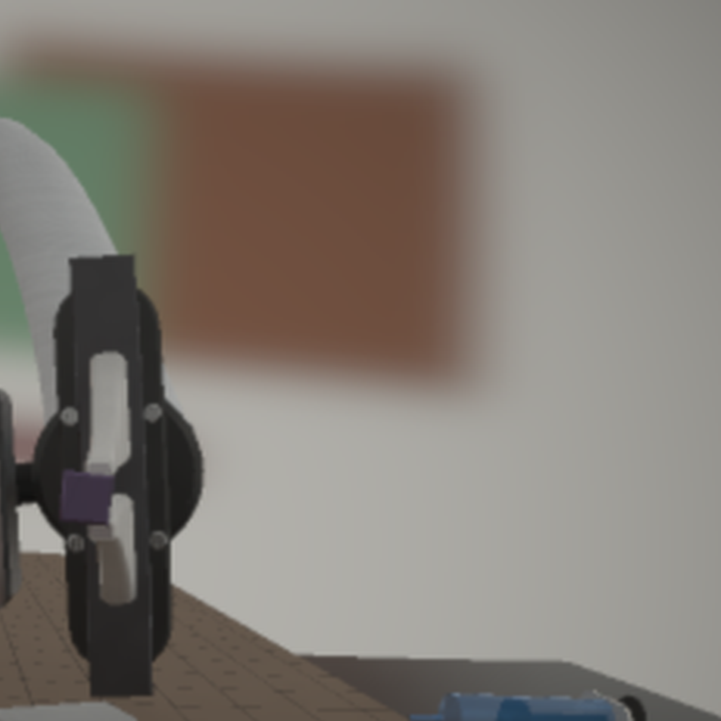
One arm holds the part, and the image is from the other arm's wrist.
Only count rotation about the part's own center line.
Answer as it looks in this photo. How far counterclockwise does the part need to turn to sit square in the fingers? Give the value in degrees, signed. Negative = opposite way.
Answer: 9
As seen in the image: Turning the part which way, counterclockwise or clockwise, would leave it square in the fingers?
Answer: counterclockwise
